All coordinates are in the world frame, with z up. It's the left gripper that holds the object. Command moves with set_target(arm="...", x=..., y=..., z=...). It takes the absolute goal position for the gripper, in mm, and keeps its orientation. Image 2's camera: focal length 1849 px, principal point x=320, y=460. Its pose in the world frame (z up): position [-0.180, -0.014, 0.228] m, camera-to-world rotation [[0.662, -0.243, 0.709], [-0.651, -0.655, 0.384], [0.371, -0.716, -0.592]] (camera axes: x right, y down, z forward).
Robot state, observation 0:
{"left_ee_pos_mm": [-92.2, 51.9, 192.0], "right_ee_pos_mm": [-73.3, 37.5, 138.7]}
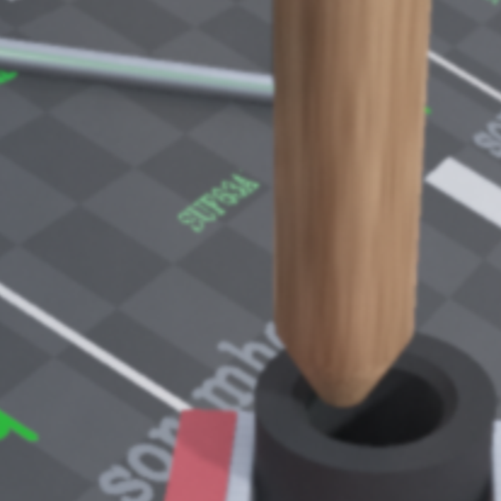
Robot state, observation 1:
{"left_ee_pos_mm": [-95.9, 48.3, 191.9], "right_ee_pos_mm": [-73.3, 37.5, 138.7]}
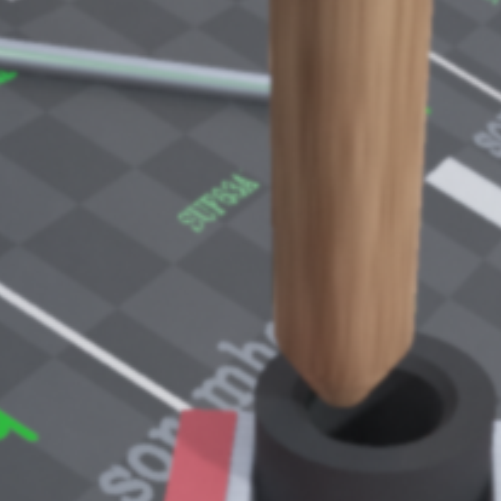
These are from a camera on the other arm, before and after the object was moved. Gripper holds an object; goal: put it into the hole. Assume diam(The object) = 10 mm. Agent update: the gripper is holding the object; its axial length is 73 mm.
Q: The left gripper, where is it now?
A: [-95.9, 48.3, 191.9]
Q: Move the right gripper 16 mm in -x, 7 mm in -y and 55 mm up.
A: set_target(arm="right", x=-89.3, y=30.5, z=193.7)
